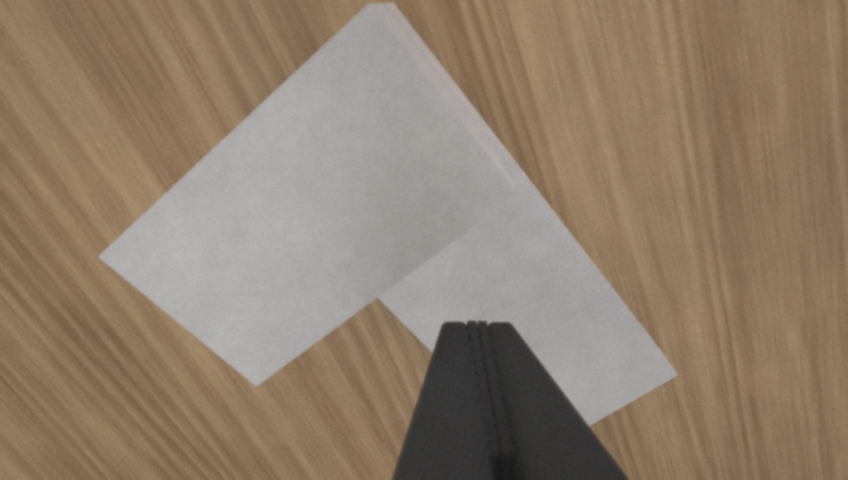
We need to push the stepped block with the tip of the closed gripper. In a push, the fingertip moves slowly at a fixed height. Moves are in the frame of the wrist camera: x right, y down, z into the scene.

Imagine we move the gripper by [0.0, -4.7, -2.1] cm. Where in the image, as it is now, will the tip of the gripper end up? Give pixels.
[489, 92]

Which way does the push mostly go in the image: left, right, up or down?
up

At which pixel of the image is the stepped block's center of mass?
[413, 221]

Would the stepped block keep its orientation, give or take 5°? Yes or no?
No

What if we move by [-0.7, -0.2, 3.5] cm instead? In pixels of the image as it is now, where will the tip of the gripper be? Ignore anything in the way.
[437, 319]
